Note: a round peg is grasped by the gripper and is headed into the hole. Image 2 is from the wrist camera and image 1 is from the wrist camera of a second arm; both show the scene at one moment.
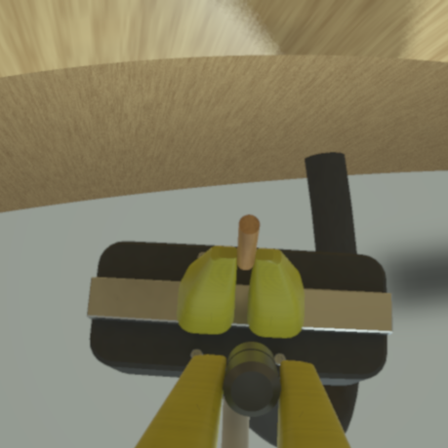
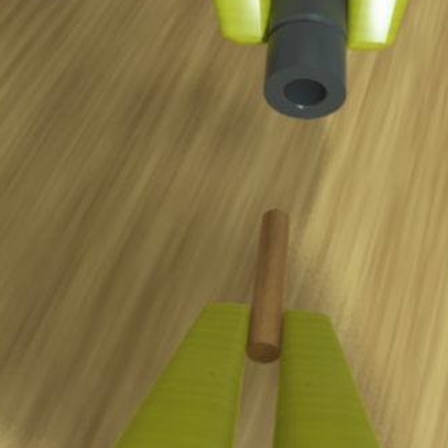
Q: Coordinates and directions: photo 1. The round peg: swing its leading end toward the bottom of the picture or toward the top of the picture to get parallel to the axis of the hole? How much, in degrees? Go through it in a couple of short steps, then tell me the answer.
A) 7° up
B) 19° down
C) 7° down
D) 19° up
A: Leading end at [249, 224]
30 mm back along its center line: [245, 261]
If it were straight, that would be at [249, 229]
The difference has a component of 32.0 px toward the bottom of the picture
At about 3.34 px/mm, that's 32.0 / 3.34 = 9.6 mm
Its back end leans asin(9.6 / 30) = 19° that way, so its leading end points toward the top of the picture
Final answer: B

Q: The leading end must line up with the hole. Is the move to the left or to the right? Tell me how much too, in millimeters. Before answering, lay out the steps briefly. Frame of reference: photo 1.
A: Leading end at [249, 224], hole at [251, 365]
Gap along the axis ≈ 1.4 mm
Pushed straight in, it lands at [249, 224]
Its miss has a component of 1.8 px to the left
Scale that way ≈ 4.14 px/mm
Offset = 1.8 / 4.14 = 0.4 mm
Final answer: right, 0.4 mm

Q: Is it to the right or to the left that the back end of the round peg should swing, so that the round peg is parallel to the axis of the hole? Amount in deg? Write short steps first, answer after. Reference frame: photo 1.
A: Leading end at [249, 224]
30 mm back along its center line: [245, 261]
If it were straight, that would be at [249, 229]
The difference has a component of 3.7 px to the left
At about 3.35 px/mm, that's 3.7 / 3.35 = 1.1 mm
Its back end leans asin(1.1 / 30) = 2° that way, so its leading end points to the right
Final answer: right, 2°

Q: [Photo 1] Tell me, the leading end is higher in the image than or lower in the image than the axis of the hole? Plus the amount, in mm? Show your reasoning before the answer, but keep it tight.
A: Leading end at [249, 224], hole at [251, 365]
Gap along the axis ≈ 1.4 mm
Pushed straight in, it lands at [249, 224]
Its miss has a component of 142.3 px toward the top of the picture
Scale that way ≈ 4.12 px/mm
Offset = 142.3 / 4.12 = 34.5 mm
Final answer: higher, 34.5 mm

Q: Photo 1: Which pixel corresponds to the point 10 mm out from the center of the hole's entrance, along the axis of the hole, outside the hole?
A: [251, 357]

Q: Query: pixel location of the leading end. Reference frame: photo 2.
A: [276, 220]

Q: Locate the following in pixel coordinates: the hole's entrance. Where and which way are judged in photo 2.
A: [304, 93]

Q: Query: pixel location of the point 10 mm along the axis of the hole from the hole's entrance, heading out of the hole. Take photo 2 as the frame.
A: [302, 150]

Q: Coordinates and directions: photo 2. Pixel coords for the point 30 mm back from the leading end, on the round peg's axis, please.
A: [263, 350]

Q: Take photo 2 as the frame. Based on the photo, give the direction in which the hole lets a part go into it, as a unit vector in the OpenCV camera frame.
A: [0.09, -0.86, 0.50]

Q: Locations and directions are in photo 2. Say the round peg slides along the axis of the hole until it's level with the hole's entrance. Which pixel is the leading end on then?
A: [276, 213]
